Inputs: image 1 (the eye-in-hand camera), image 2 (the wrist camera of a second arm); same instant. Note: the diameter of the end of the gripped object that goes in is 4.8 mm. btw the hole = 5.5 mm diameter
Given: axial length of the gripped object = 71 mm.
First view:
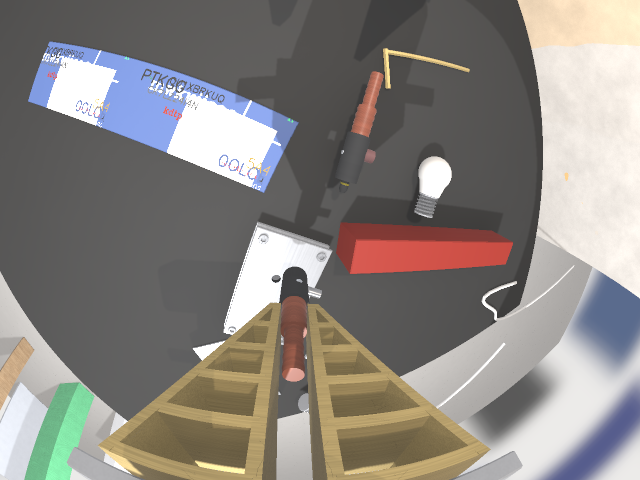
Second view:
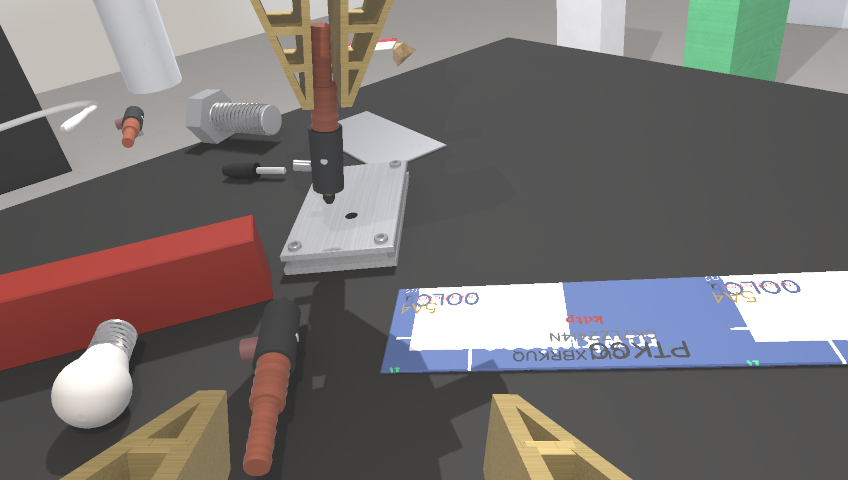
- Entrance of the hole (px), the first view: (276, 278)
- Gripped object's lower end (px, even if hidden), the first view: (295, 271)
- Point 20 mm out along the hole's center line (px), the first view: (279, 297)
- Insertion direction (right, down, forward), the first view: [-0.23, -0.39, 0.89]
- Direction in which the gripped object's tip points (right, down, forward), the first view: [-0.08, -0.33, 0.94]
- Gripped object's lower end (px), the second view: (329, 202)
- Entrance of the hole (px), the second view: (351, 215)
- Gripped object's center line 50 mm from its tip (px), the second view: (322, 83)
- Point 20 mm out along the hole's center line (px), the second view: (342, 176)
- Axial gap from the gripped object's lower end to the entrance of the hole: 16 mm
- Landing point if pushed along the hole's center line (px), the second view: (337, 235)
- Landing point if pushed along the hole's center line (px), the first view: (291, 257)
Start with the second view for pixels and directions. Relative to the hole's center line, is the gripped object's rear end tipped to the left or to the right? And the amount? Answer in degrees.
Right, 9.3 degrees
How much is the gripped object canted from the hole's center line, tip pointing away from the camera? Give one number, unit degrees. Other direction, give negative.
2.4
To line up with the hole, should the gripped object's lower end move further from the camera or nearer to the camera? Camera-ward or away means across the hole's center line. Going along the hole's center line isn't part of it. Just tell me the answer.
Further
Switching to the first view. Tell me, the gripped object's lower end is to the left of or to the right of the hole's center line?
Right
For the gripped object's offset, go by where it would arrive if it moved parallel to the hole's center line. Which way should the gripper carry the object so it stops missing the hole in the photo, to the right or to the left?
It should carry it to the left.
